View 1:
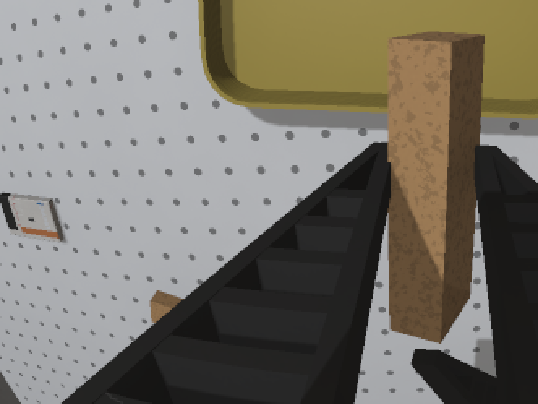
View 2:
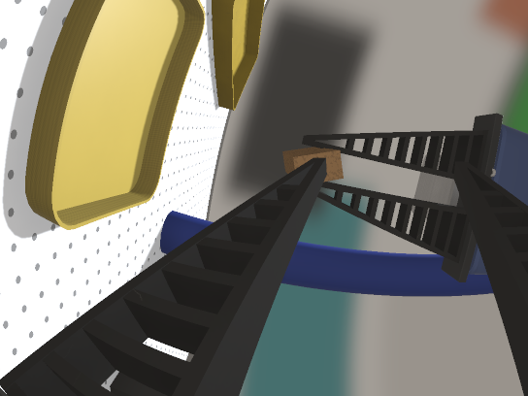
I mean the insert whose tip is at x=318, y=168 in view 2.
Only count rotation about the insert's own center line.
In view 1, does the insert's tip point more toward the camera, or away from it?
Away
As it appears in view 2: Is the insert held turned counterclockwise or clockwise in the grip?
Counterclockwise
